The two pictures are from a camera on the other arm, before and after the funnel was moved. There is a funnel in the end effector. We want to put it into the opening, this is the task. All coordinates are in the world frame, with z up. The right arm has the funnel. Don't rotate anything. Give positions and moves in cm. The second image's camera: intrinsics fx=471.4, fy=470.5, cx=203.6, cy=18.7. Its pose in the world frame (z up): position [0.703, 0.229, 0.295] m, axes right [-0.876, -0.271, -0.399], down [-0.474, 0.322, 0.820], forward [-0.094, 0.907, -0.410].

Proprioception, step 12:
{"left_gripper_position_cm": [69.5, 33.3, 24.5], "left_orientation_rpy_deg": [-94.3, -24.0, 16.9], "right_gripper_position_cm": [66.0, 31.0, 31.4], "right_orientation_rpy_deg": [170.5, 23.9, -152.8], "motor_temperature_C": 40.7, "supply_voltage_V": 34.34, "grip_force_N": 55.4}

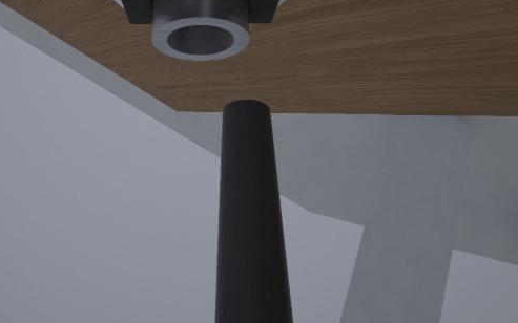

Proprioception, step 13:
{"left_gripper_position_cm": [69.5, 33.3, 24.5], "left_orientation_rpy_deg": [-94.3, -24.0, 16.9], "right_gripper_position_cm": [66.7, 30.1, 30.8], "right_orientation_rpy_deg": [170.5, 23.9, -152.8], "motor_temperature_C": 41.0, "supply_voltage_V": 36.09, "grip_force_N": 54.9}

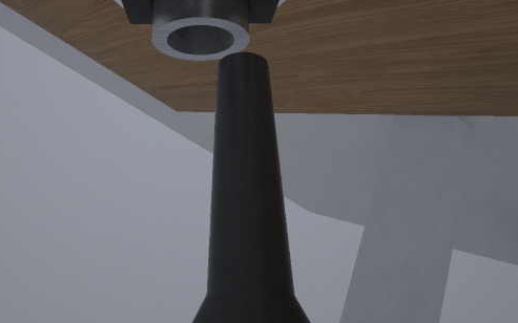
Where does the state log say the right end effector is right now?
[66.7, 30.1, 30.8]
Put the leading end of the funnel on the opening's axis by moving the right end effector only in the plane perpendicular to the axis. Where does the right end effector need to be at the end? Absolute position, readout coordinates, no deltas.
[67.4, 30.5, 31.2]
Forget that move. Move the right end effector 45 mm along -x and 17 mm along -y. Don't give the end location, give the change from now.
[-4.5, -1.7, 0.0]
